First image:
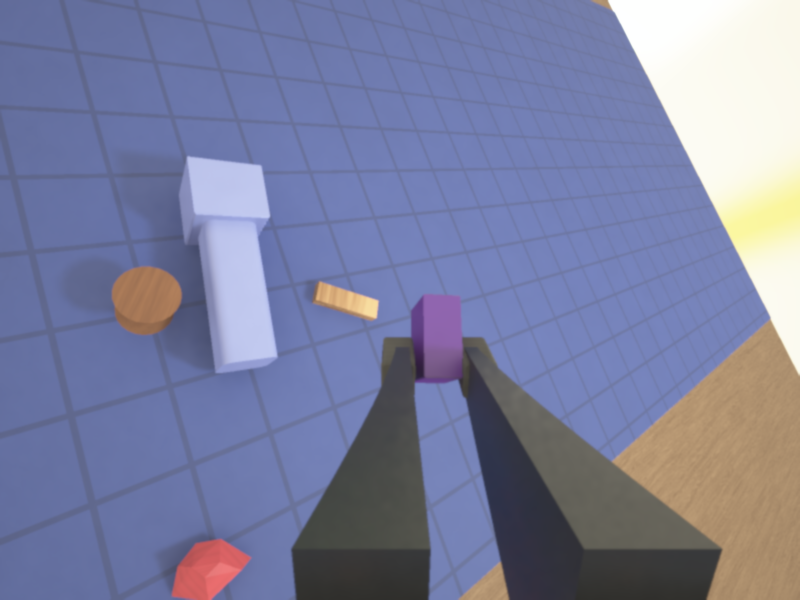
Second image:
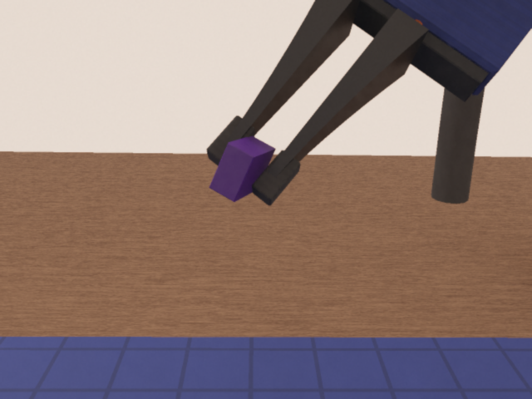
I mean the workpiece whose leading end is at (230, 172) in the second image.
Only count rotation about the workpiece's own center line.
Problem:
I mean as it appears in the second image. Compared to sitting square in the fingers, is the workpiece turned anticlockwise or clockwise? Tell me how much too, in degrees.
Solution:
9° anticlockwise
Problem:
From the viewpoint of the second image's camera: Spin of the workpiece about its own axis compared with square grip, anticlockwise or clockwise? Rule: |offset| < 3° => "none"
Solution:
Anticlockwise
